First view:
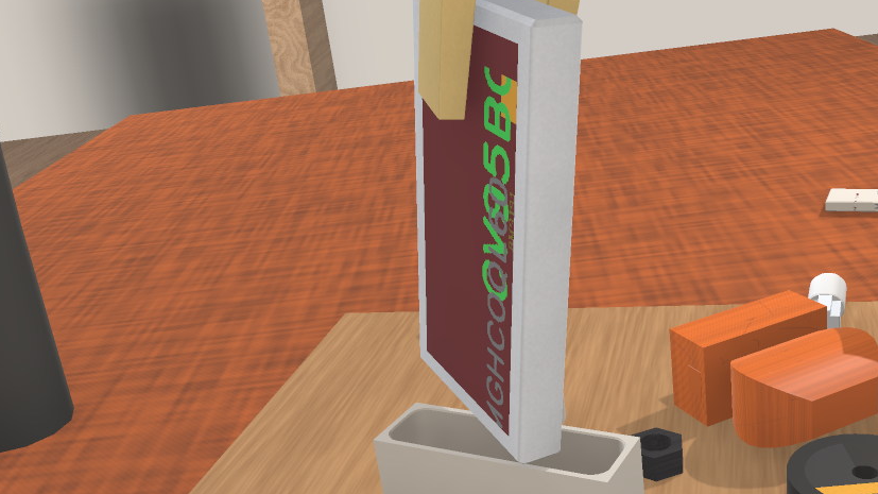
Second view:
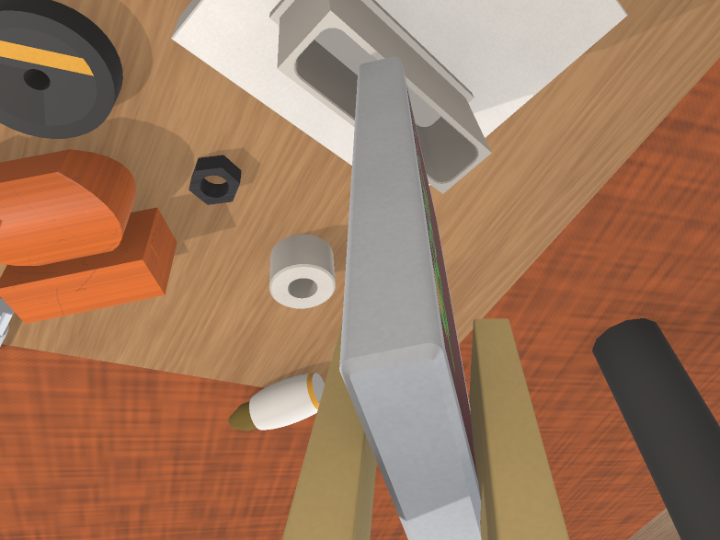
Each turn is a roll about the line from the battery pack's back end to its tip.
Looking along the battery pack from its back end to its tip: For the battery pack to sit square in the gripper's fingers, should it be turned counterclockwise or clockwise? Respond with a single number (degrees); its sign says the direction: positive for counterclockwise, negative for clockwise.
-11
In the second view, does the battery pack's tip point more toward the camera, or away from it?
Away
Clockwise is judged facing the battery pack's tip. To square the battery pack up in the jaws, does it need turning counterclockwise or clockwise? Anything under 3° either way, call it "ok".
Counterclockwise
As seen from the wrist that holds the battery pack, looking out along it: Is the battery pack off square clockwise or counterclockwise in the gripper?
Counterclockwise
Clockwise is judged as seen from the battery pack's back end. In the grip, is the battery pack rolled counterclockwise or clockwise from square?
Counterclockwise
